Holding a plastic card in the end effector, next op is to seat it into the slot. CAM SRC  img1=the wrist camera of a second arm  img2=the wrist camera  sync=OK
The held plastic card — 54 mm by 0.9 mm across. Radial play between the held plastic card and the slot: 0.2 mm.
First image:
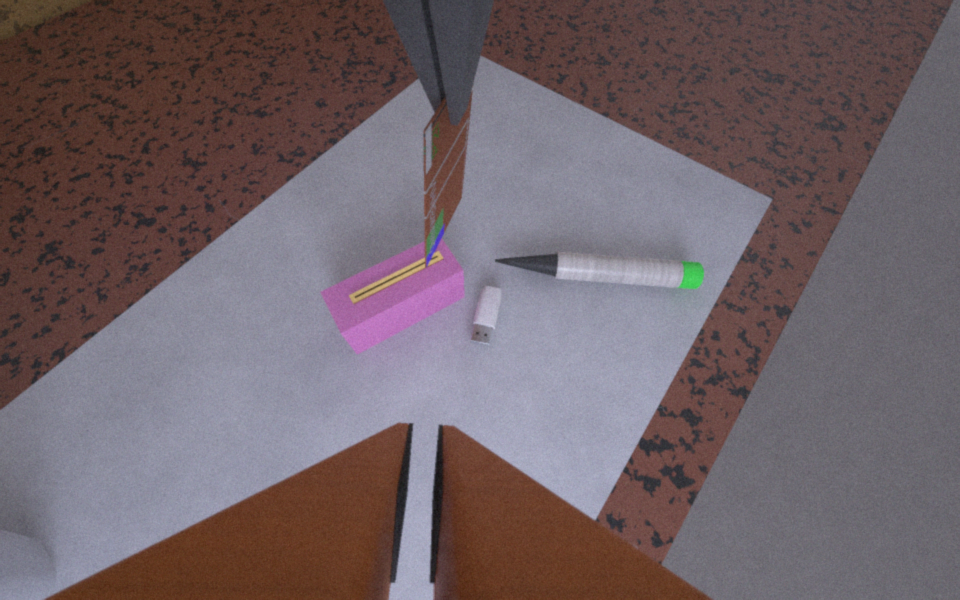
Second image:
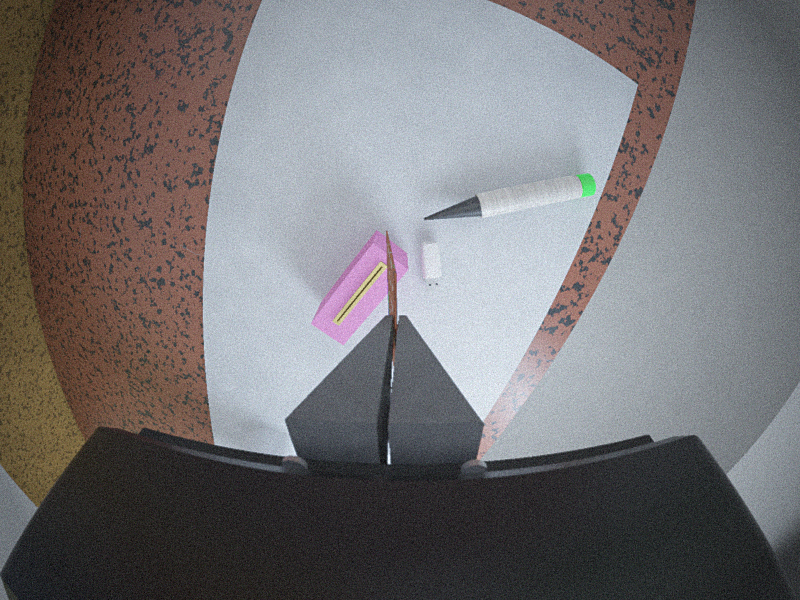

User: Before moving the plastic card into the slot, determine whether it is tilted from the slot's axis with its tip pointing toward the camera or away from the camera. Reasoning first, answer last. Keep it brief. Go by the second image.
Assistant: Tip at (387, 275)
50 mm back along its center line: (391, 307)
If it were straight, that would be at (384, 315)
The difference has a component of 9.1 px toward the camera
At about 1.93 px/mm, that's 9.1 / 1.93 = 4.7 mm
Its rear end leans asin(4.7 / 50) = 5° that way, so its tip points away from the camera
Final answer: Away
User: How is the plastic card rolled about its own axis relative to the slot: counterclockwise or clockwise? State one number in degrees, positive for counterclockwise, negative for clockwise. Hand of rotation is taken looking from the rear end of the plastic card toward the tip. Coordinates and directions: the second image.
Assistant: 39
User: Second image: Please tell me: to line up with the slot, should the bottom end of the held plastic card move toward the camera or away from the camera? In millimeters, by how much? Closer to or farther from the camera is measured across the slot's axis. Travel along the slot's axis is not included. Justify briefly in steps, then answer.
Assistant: The second image: tip at (387, 275), slot at (358, 295)
The first image: tip at (444, 230), slot at (397, 276)
Let g be the gap along the axis, d the offset away from the second image's camera, and s the offset to the right in the second image
s ≈ 16.2 mm
In the second image it looks -16.1 mm out along the axis: 0.44 g + 0.89 d - 0.07 s = -16.1
In the first image it looks 16.2 mm out along the axis: 0.52 g - 0.52 d - 0.68 s = 16.2
Solving: g = 23.8 mm, d = -28.6 mm
Final answer: Away, 28.6 mm
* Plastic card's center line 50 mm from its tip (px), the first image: (448, 161)
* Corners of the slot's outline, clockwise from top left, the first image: (355, 295), (435, 256), (436, 257), (356, 297)
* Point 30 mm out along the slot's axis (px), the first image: (387, 248)
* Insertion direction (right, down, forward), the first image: [-0.01, 0.44, 0.90]
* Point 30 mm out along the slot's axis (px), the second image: (353, 316)
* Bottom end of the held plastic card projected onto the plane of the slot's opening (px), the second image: (388, 261)
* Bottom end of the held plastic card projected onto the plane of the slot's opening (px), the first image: (446, 253)
